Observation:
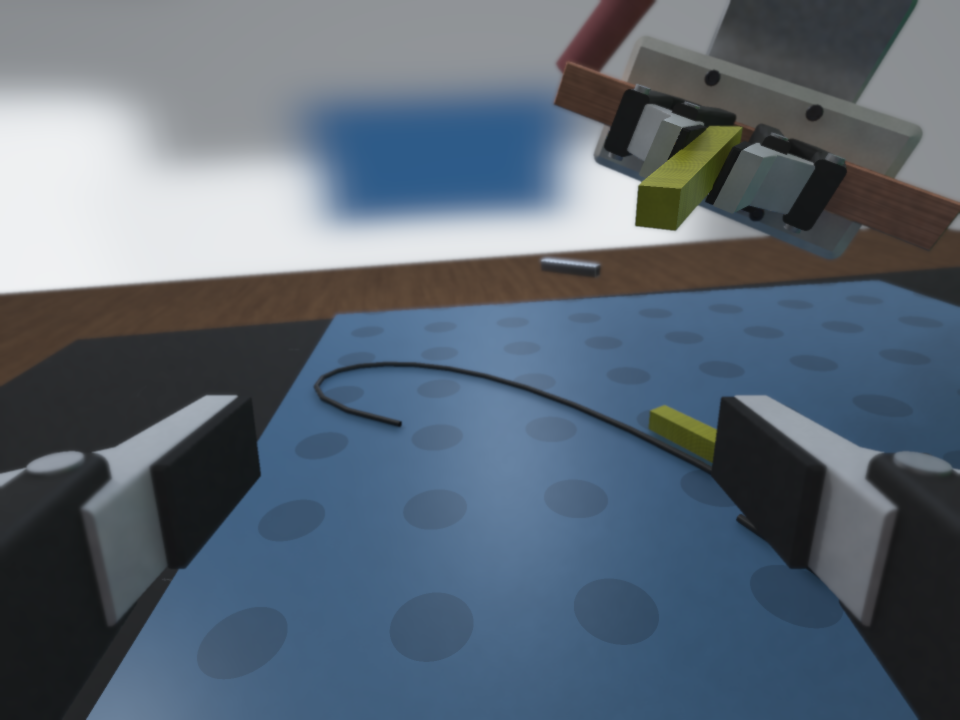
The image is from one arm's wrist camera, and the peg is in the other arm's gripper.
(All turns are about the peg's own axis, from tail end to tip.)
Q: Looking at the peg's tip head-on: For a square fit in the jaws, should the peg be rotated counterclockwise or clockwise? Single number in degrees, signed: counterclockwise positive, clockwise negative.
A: -18
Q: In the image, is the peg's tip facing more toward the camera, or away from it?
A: Toward
